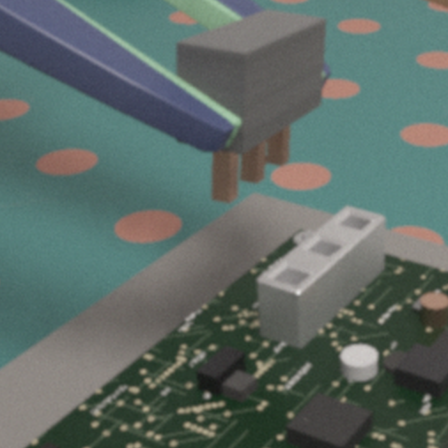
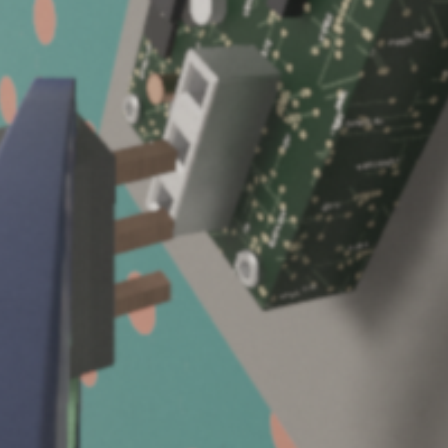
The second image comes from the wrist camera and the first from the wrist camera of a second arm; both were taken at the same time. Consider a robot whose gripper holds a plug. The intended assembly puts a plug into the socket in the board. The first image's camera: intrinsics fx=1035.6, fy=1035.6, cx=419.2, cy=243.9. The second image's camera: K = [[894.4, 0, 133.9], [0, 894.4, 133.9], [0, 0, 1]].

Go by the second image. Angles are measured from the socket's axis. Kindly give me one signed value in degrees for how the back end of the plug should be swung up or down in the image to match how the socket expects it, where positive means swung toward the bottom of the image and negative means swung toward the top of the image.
-6°
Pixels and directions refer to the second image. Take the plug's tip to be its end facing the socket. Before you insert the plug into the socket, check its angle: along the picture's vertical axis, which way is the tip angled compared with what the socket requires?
Up
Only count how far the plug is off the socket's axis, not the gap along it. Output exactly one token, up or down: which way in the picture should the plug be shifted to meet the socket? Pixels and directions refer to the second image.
up
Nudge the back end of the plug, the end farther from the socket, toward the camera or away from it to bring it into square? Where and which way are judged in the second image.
Toward the camera
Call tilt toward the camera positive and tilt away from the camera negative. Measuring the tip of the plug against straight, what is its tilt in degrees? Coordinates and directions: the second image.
+5°
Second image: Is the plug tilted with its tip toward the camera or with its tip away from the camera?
It's tilted 5° with its tip toward the camera.
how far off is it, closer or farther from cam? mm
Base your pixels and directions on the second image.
closer, 11.8 mm
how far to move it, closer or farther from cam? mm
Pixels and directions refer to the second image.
farther, 11.8 mm
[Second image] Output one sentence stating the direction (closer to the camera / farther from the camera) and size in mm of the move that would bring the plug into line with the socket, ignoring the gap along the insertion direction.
Move it 11.8 mm farther from the camera.
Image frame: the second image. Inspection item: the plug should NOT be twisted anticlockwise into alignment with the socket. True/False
True
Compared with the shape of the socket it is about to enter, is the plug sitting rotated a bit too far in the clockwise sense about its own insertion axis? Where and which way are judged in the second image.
No
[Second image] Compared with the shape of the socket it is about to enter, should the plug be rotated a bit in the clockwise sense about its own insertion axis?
Yes
